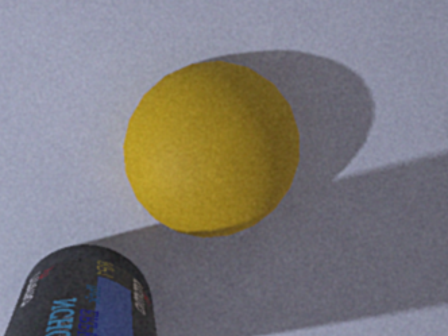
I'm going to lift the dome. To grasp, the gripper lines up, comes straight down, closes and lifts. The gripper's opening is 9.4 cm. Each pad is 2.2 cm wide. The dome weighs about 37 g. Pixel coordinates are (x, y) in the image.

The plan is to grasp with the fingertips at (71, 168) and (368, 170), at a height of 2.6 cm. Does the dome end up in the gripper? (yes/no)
no
